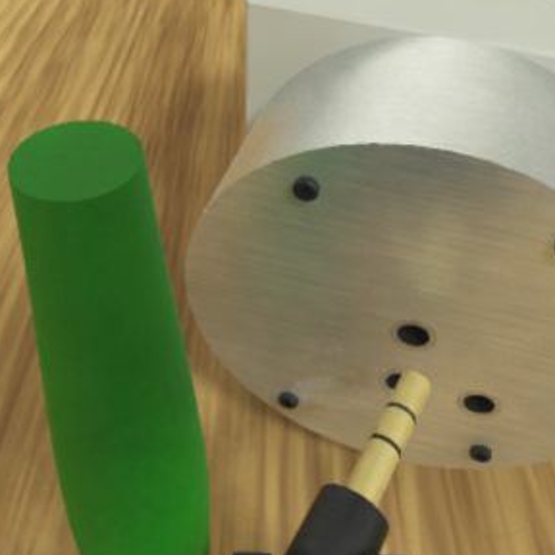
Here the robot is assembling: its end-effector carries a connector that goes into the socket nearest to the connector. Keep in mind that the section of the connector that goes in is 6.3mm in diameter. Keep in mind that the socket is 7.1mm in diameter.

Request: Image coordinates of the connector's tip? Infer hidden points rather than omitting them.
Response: [417, 379]
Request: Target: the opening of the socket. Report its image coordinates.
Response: [413, 335]
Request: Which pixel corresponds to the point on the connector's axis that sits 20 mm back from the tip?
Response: [377, 462]
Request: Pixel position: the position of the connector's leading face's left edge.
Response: [407, 374]
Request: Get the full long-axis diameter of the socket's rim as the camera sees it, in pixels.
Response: 33
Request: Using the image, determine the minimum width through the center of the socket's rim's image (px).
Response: 21
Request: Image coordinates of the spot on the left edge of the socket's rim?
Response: [397, 332]
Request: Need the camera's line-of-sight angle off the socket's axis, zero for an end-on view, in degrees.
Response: 52
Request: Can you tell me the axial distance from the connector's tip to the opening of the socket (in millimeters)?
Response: 10
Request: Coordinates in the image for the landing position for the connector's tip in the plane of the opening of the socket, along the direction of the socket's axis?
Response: [423, 338]
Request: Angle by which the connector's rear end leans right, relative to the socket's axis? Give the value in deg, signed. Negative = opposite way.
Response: -14
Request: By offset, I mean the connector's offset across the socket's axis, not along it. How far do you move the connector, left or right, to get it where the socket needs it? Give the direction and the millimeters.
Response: 2 mm left
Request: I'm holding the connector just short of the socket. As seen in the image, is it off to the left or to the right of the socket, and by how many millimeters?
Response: To the right, 2 mm
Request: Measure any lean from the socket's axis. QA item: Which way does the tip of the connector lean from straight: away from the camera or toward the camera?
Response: The tip leans 2° away from the camera.
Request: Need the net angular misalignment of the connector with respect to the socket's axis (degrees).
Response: 14
